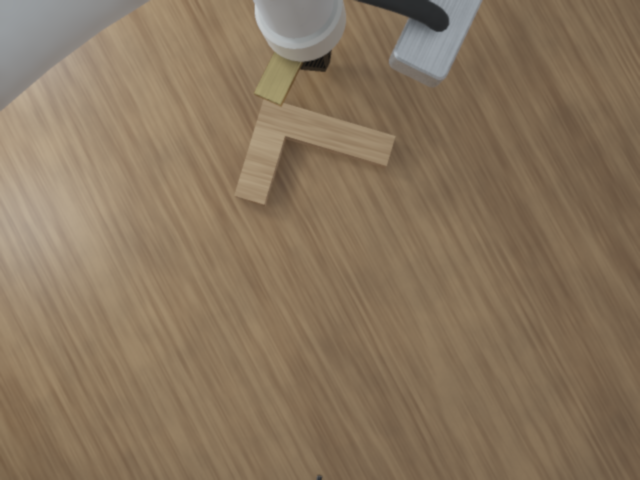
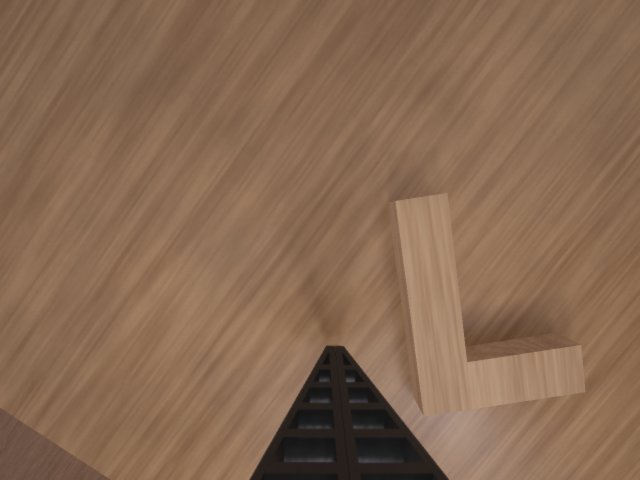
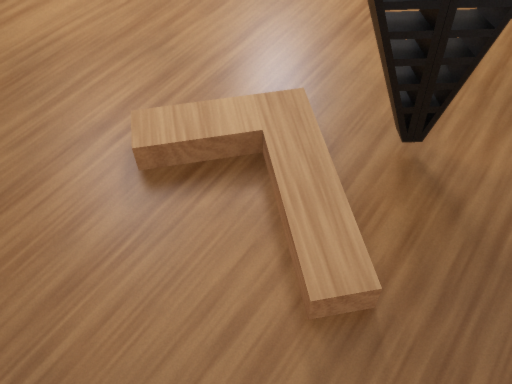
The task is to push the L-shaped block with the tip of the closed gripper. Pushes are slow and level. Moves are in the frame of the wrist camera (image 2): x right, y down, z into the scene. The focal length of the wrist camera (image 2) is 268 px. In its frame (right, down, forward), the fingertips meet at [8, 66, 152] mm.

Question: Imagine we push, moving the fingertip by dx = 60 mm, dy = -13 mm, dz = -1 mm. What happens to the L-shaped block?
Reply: It slides along with almost no turn.

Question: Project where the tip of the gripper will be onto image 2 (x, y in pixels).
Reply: [441, 333]

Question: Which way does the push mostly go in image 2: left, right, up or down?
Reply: right
